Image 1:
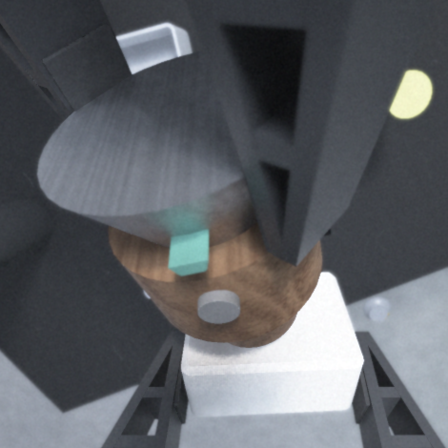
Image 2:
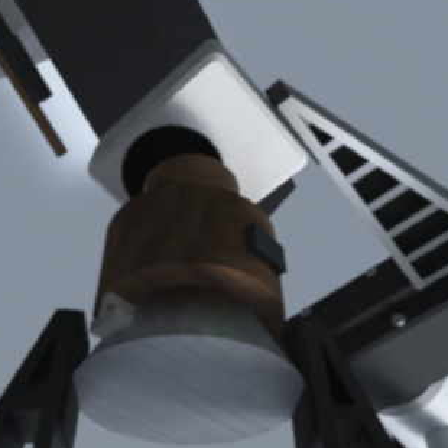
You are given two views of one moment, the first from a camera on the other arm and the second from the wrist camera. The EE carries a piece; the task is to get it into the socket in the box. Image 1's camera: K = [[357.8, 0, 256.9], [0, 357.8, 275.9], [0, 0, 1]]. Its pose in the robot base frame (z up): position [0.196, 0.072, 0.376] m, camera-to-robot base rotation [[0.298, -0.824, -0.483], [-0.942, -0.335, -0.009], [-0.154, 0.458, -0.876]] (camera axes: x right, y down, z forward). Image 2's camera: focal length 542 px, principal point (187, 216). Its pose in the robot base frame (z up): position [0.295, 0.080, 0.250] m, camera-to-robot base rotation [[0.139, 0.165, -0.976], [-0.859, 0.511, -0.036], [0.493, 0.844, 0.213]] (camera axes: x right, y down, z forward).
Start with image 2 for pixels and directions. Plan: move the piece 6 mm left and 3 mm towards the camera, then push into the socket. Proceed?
No. Swing the piece's rear end 18° towards the camera, pivoting on its tip. Then make that move, and slide it straight in.
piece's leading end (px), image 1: (254, 308)
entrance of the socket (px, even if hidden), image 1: (247, 307)
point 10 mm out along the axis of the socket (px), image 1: (246, 285)
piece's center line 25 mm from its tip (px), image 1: (234, 260)
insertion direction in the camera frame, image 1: [0.01, 0.78, 0.63]
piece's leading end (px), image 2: (191, 189)
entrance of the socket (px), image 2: (172, 174)
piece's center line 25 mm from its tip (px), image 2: (190, 251)
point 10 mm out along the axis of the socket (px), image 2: (171, 187)
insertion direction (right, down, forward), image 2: [0.01, -0.46, 0.89]
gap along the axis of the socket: 5 mm
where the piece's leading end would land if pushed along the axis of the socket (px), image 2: (191, 182)
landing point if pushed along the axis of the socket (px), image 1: (255, 319)
